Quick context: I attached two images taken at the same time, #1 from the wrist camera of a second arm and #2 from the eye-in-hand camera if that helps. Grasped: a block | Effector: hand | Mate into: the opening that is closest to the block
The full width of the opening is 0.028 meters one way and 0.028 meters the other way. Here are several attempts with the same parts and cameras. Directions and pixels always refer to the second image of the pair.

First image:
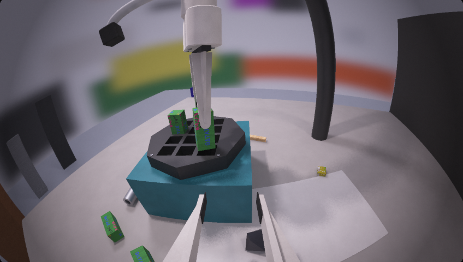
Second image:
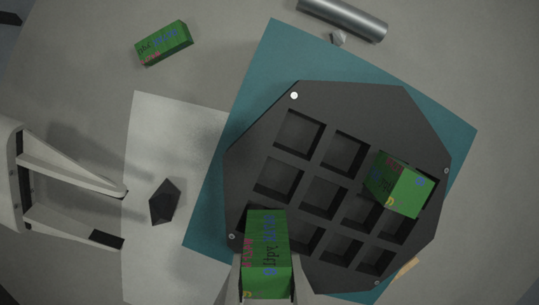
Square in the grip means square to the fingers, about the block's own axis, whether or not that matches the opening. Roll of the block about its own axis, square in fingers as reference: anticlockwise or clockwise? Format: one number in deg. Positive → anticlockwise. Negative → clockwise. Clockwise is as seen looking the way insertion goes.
0
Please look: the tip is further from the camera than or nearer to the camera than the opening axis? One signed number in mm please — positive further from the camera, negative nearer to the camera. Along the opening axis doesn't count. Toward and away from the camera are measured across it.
-1.3
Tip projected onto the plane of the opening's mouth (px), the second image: (266,221)

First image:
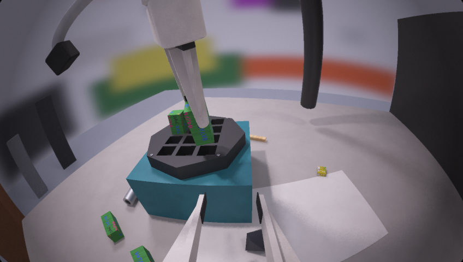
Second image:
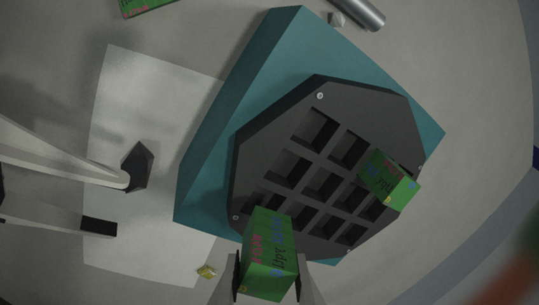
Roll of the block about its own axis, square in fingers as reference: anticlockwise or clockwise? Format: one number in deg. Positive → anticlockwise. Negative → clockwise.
-21
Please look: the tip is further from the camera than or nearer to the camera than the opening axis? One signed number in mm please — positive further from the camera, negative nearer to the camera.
-0.7
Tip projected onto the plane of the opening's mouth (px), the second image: (260,204)

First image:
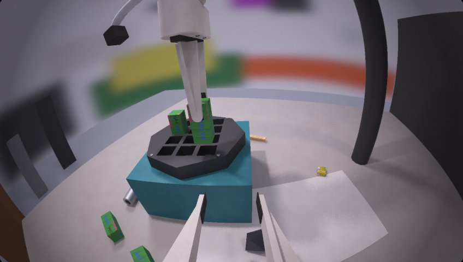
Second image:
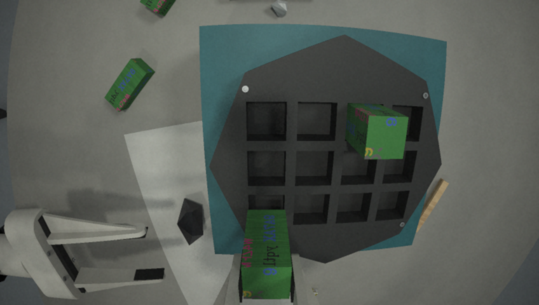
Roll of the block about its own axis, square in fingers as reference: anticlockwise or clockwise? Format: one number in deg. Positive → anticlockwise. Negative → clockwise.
0
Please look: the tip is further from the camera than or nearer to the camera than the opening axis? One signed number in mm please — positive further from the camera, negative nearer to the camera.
0.0
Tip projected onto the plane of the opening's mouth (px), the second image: (266,210)

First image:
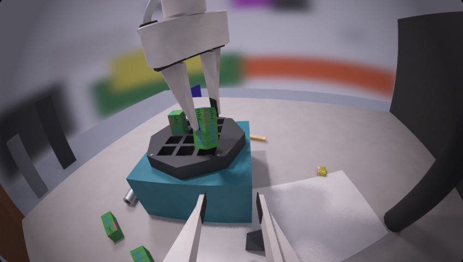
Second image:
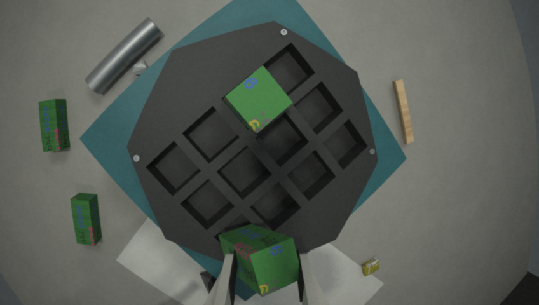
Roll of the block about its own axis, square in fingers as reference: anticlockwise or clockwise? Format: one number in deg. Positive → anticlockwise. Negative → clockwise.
15
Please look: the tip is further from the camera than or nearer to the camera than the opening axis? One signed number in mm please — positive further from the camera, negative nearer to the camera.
2.7
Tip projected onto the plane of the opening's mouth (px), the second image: (238,241)

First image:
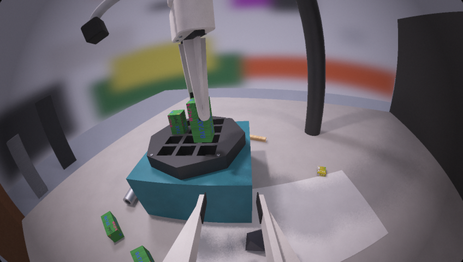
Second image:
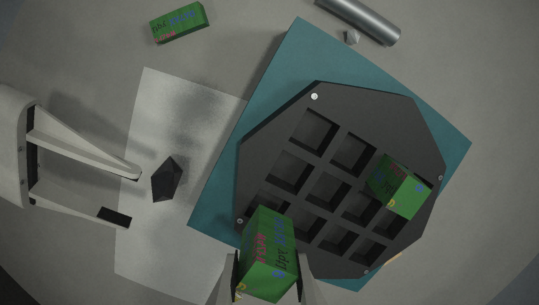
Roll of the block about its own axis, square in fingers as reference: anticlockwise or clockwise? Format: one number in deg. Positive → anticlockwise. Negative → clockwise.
-29
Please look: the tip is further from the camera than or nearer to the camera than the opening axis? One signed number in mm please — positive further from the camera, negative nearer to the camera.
-0.1
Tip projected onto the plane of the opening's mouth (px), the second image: (267,209)
